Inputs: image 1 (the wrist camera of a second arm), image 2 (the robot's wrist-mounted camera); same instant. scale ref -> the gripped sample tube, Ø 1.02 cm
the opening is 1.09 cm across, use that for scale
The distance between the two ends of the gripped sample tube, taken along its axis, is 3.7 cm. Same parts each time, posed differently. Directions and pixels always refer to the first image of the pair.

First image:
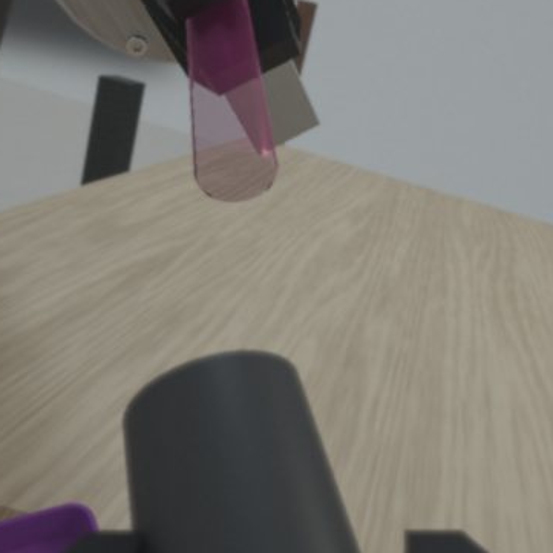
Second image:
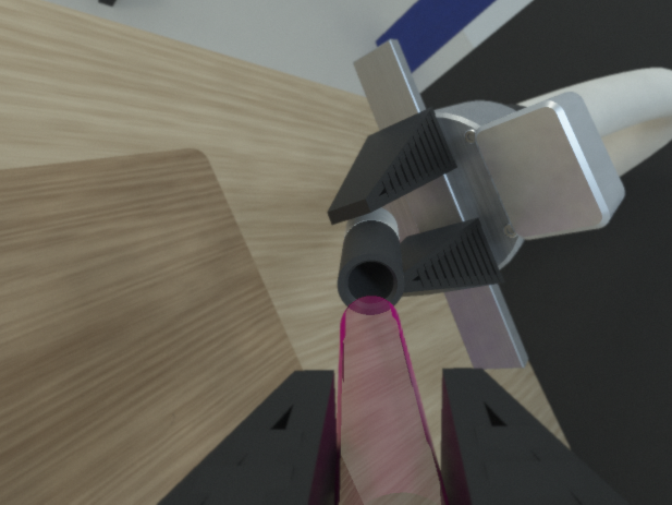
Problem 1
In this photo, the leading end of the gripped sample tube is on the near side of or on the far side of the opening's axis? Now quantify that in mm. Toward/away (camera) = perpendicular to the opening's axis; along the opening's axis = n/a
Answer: 2 mm to the near side
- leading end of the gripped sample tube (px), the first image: (237, 178)
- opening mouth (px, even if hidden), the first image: (214, 404)
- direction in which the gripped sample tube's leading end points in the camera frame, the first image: [0.13, 0.72, -0.68]
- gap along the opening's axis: 25 mm

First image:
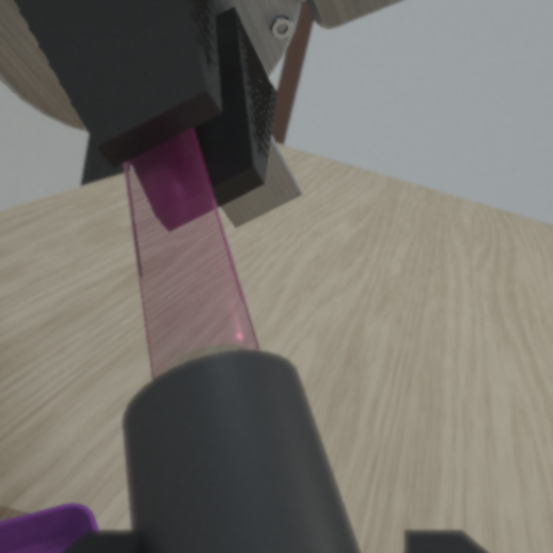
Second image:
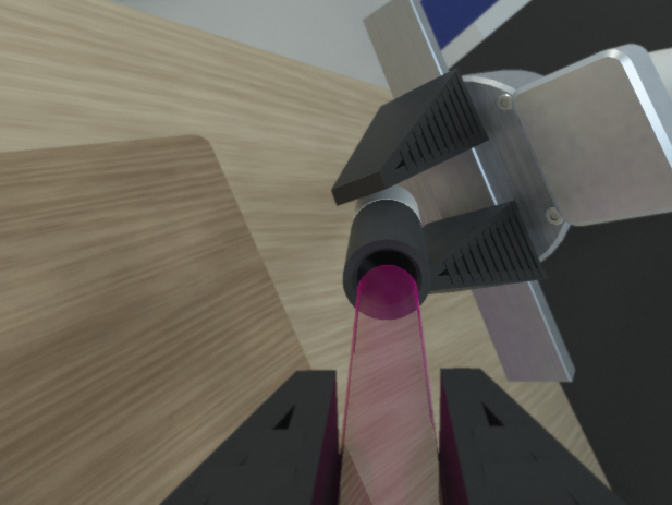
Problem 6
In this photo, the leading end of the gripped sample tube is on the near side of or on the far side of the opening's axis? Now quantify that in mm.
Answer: 0 mm
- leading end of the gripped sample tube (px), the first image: (209, 375)
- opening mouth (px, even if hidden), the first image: (214, 404)
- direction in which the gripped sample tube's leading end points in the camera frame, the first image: [0.28, 0.61, -0.75]
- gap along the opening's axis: 3 mm

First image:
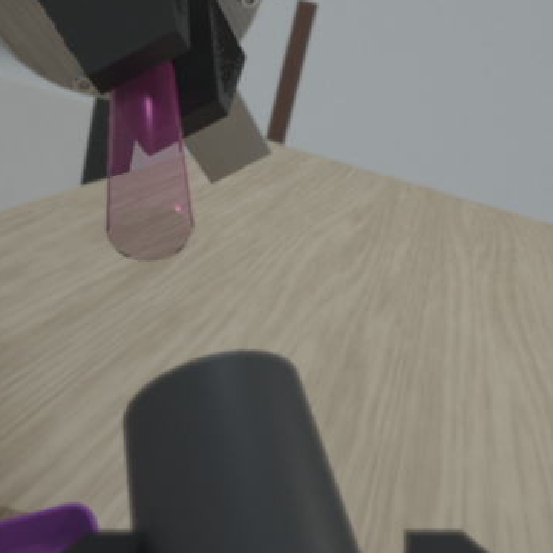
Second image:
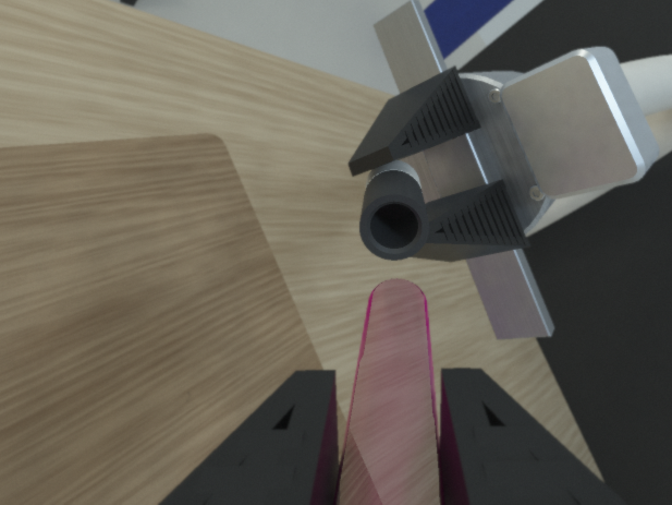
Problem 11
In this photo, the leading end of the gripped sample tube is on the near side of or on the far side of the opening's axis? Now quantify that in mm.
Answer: 1 mm to the far side
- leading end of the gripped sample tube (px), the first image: (150, 234)
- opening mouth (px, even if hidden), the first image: (214, 404)
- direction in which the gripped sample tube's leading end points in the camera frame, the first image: [0.20, 0.61, -0.77]
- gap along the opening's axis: 23 mm

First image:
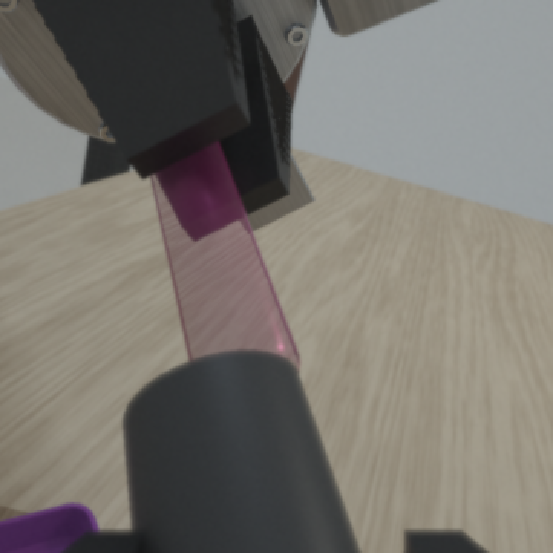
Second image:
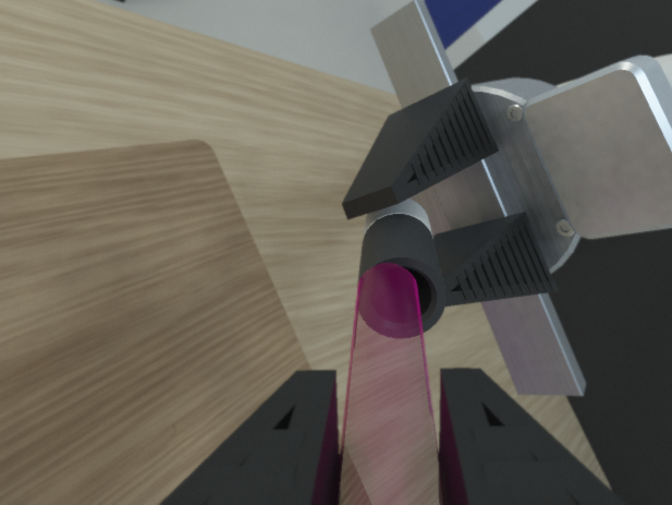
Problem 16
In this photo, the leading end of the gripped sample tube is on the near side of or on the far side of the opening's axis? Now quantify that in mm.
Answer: 1 mm to the far side
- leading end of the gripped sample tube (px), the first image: (252, 386)
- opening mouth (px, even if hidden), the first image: (214, 404)
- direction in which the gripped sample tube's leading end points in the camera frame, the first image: [0.29, 0.60, -0.75]
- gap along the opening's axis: 1 mm

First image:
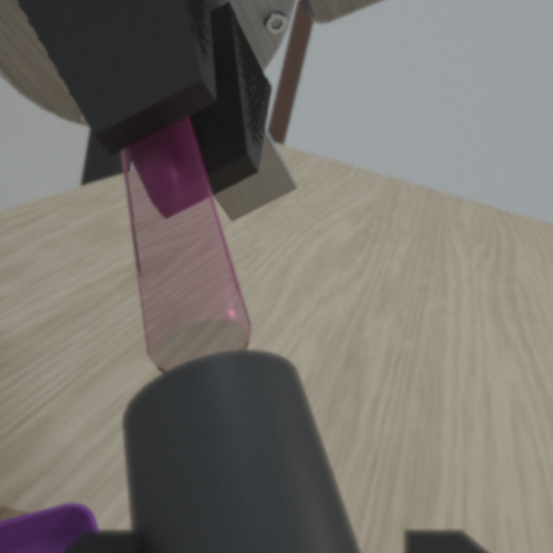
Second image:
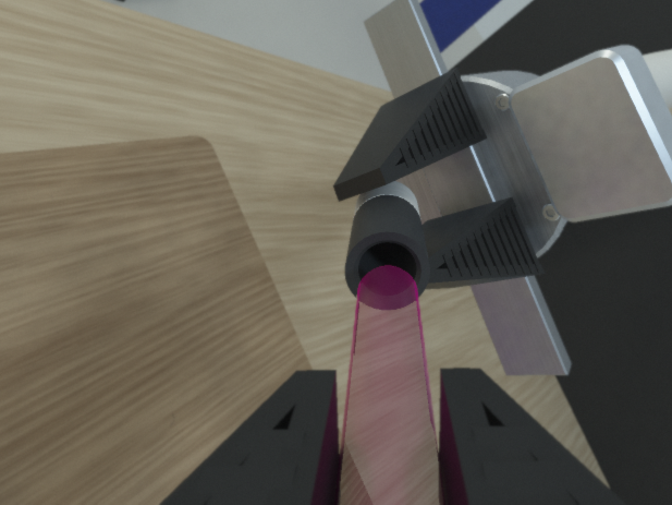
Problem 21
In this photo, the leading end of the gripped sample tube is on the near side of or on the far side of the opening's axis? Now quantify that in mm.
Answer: 0 mm
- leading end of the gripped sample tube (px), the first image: (202, 349)
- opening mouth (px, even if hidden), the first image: (214, 404)
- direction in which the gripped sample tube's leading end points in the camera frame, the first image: [0.28, 0.61, -0.75]
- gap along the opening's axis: 6 mm
